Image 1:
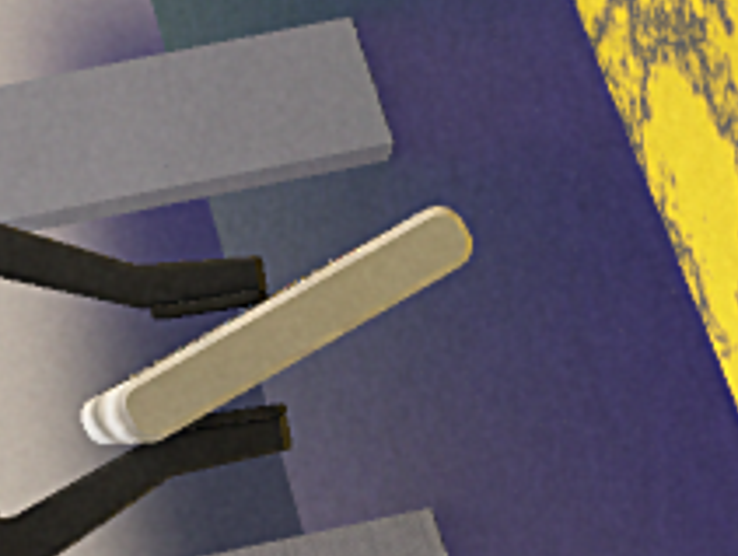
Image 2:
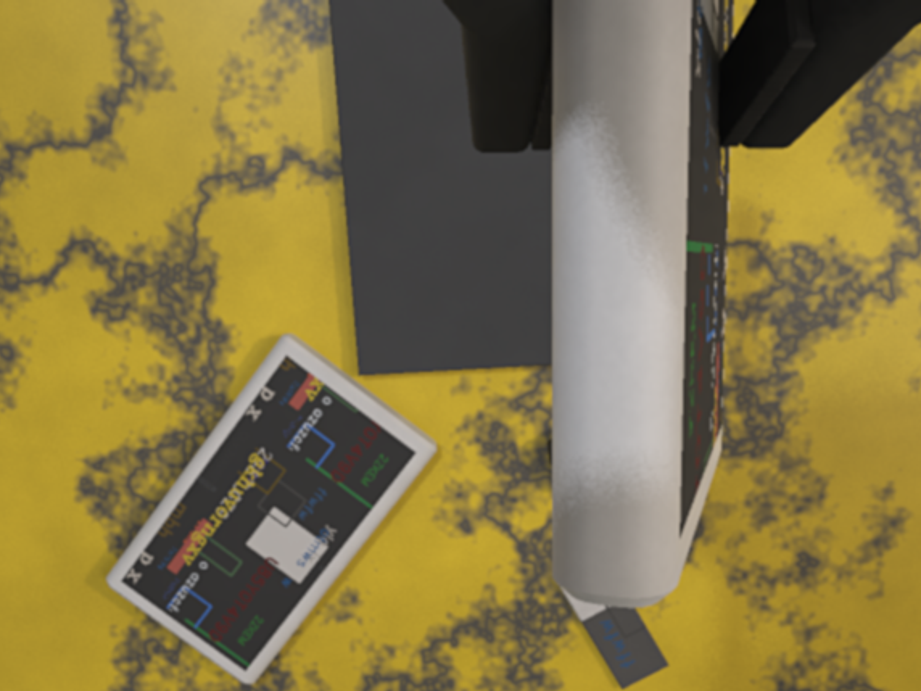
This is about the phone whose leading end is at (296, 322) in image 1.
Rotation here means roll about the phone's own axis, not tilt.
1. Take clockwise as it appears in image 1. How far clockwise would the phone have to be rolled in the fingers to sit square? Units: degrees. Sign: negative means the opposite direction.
22

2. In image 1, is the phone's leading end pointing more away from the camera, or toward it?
Toward
